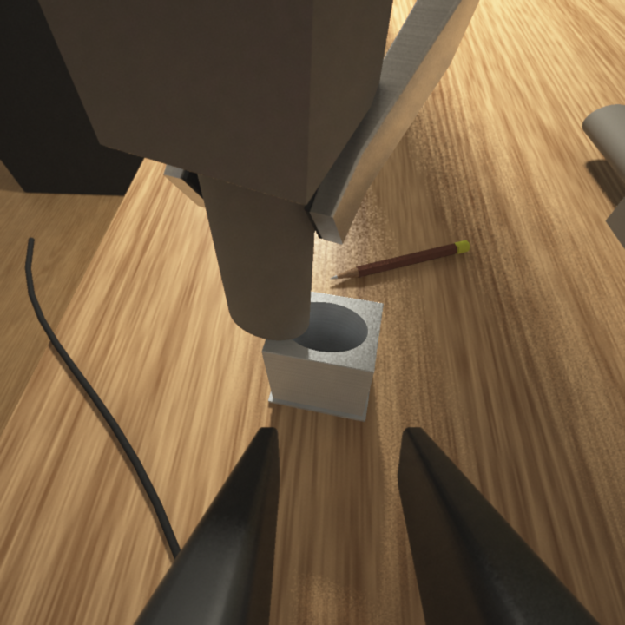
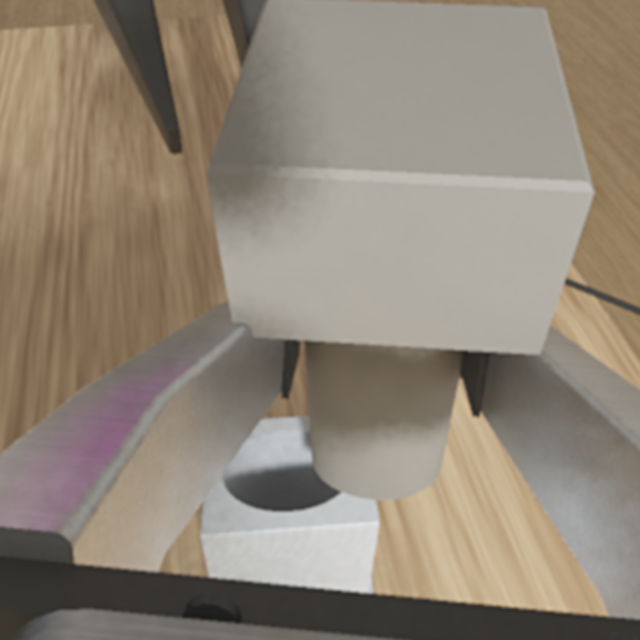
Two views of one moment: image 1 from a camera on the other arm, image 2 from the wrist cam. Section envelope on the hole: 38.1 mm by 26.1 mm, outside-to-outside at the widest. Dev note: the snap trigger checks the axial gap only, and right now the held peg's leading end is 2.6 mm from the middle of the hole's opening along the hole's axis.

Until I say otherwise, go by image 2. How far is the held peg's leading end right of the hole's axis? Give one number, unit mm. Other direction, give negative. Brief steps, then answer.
Lower end at (376, 457), hole at (288, 469)
Gap along the axis ≈ 2.6 mm
Pushed straight in, it lands at (375, 462)
Its miss has a component of 86.7 px right
Scale that way ≈ 3.44 px/mm
Offset = 86.7 / 3.44 = 25.2 mm
Answer: 25.2

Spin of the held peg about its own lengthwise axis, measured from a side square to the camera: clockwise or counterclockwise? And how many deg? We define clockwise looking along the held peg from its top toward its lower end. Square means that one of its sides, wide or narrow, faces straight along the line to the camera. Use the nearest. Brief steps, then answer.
Across its lower end, its midline runs from (312, 453) to (440, 462)
Square to the camera, that would run from (312, 452) to (440, 463)
So it's rolled about 1° counterclockwise
Answer: Counterclockwise, 1°

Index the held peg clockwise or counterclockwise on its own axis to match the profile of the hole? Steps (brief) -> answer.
Across its lower end, its midline runs from (312, 453) to (440, 462)
Matched to the hole, that would run from (312, 463) to (439, 452)
So it's rolled about 10° clockwise
Answer: Counterclockwise

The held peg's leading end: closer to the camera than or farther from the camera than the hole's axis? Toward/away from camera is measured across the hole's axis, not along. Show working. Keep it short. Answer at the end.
Image 2: lower end at (376, 457), hole at (288, 469)
Image 1: lower end at (268, 313), hole at (325, 326)
Let g be the gap along the axis, d the offset away from image 2's camera, and s the offset to the right in image 2
s ≈ 25.2 mm
In image 2 it looks 1.9 mm out along the axis: 0.5 g + 0.86 d - 0.1 s = 1.9
In image 1 it looks 4.6 mm out along the axis: 0.54 g - 0.8 d + 0.25 s = 4.6
Solving: g = 2.4 mm, d = 3.7 mm
Answer: Farther

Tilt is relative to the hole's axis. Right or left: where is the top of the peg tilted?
left

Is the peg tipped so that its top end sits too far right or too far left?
left

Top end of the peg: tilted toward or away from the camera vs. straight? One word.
toward
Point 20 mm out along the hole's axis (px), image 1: (325, 299)
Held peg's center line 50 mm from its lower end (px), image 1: (261, 228)
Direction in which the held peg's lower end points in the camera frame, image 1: [-0.04, 0.59, 0.81]
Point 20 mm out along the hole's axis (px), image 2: (287, 431)
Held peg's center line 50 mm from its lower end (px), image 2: (383, 354)
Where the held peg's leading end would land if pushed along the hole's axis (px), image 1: (269, 317)
